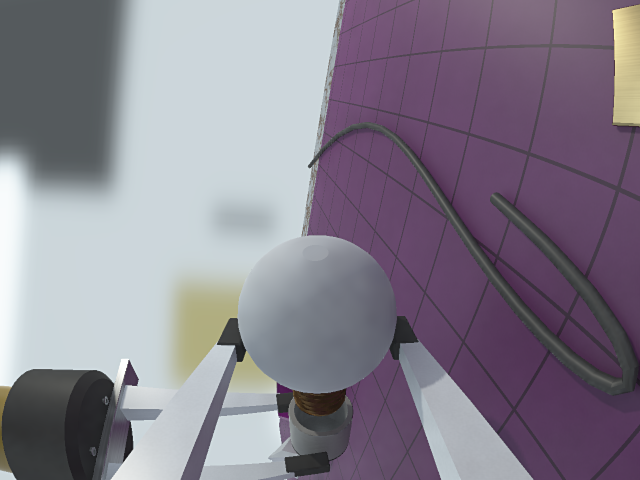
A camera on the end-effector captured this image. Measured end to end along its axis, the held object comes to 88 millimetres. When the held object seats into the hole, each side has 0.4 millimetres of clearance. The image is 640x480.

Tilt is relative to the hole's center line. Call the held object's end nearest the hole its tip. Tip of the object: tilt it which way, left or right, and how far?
2° to the left
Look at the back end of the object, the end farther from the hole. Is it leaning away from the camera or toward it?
Toward it
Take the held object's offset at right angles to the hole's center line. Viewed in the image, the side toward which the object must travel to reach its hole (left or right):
Right
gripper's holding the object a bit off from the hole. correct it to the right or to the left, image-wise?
to the right
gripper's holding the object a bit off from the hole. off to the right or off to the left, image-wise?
to the left
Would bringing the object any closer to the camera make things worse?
No
